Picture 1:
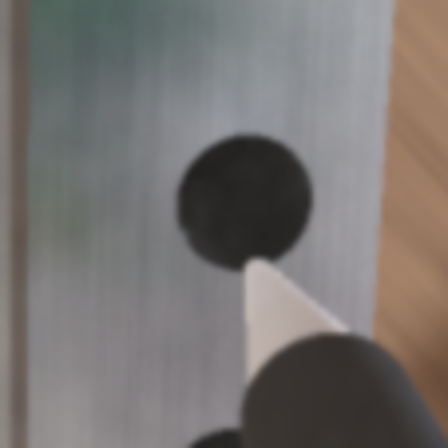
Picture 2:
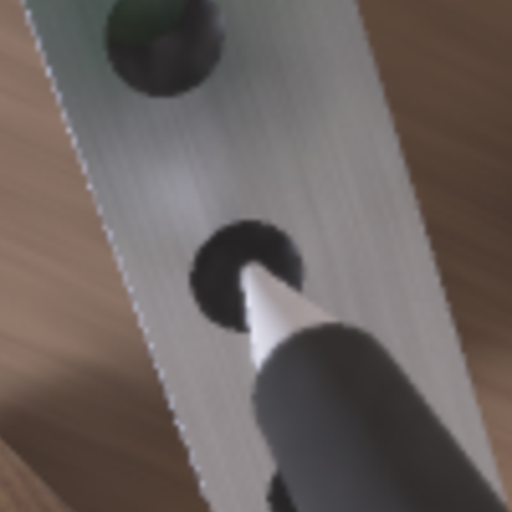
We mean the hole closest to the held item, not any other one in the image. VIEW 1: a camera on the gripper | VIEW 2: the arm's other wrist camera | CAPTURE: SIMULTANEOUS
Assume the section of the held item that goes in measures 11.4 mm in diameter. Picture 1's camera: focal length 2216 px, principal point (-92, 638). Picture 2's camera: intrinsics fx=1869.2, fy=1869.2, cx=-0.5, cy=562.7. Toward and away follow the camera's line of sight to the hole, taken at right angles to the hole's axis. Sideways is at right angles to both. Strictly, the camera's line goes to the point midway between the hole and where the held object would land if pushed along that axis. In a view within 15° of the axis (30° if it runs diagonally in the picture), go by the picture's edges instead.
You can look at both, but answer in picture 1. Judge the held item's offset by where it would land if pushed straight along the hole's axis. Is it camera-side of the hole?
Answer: No.

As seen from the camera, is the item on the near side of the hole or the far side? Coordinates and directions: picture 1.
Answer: far

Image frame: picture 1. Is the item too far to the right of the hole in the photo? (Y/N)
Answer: N

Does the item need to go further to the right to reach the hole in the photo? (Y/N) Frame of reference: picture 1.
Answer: Y
